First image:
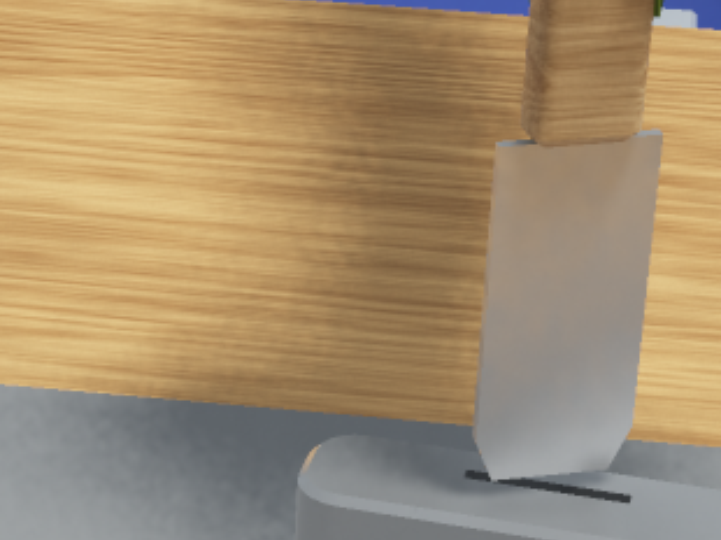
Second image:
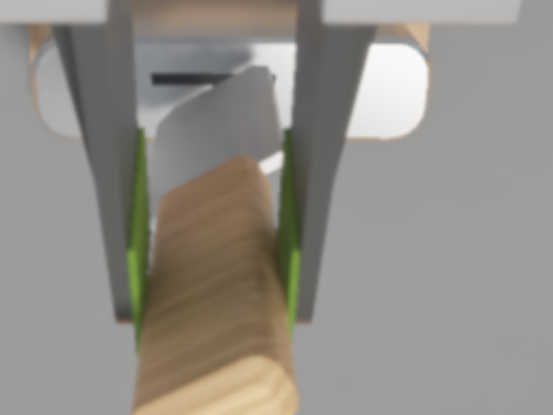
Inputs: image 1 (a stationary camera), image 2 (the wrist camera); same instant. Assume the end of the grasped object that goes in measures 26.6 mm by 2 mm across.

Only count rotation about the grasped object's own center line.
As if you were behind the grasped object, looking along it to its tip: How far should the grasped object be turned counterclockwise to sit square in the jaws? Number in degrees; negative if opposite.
-29
